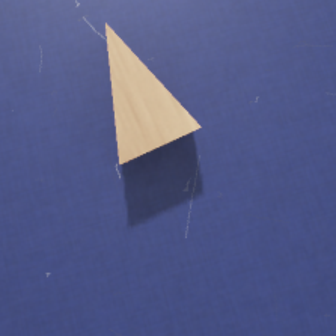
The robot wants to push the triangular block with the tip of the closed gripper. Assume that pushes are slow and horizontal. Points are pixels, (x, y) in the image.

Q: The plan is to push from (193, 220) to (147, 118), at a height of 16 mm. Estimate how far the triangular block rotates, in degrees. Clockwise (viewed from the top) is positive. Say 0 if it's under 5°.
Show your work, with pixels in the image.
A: In the image, it goes mostly up.
The center of mass is at (141, 106).
The push's line passes through the center of mass.
Pushing up, through the center of mass, slides it with almost no turn.
Answer: 0
